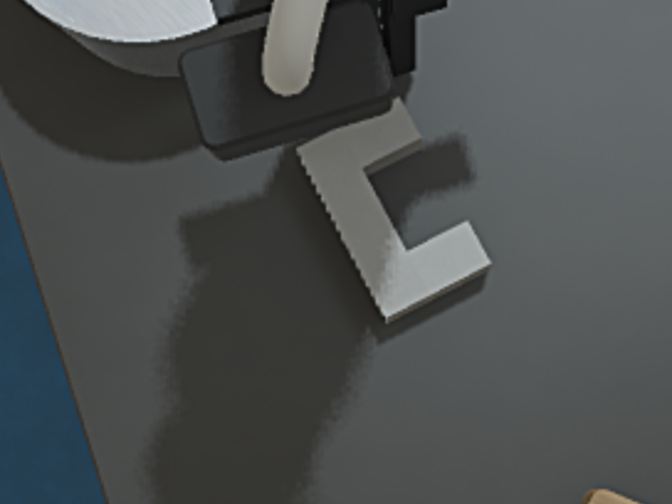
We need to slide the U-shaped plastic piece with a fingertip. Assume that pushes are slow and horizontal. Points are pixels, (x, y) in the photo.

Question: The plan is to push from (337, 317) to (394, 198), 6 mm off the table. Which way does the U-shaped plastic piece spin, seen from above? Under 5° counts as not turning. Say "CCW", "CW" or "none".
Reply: CCW
